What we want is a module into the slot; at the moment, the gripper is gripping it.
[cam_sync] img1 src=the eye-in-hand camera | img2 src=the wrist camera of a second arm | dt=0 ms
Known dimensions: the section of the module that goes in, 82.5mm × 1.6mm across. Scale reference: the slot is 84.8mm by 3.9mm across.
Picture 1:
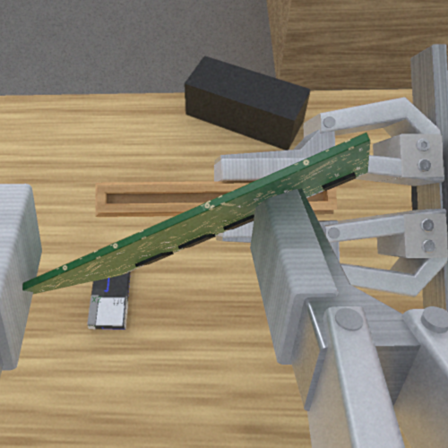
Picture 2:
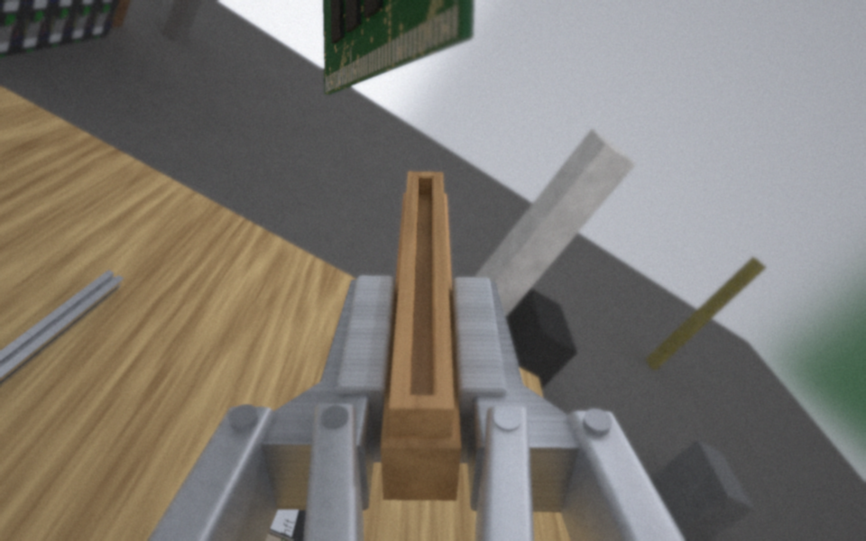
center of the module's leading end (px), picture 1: (234, 225)
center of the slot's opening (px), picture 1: (217, 197)
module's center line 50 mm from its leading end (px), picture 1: (184, 226)
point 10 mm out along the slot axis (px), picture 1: (221, 196)
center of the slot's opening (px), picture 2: (424, 254)
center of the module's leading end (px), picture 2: (372, 76)
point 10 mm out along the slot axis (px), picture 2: (424, 216)
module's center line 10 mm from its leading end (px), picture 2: (372, 19)
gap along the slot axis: 40 mm
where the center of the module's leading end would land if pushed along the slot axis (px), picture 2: (378, 253)
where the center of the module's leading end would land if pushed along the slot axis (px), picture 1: (217, 224)
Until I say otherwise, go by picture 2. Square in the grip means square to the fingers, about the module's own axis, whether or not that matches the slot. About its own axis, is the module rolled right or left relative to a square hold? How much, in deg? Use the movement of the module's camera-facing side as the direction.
right, 21°
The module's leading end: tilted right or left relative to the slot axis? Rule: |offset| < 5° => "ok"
ok
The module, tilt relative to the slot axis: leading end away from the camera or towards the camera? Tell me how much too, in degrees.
towards, 22°
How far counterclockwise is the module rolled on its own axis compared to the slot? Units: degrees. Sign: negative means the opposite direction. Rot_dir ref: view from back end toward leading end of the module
22
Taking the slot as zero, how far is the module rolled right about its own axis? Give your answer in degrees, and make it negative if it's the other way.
22
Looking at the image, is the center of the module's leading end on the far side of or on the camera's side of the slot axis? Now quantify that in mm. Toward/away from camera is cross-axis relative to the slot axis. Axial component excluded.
far side, 1 mm
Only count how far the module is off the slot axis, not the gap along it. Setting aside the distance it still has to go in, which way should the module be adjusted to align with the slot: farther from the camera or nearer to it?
Nearer
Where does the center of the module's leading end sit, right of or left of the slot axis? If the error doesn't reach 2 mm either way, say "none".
left
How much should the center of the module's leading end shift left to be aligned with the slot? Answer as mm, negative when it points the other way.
-10
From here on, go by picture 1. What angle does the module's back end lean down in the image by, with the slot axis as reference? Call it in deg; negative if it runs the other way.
0
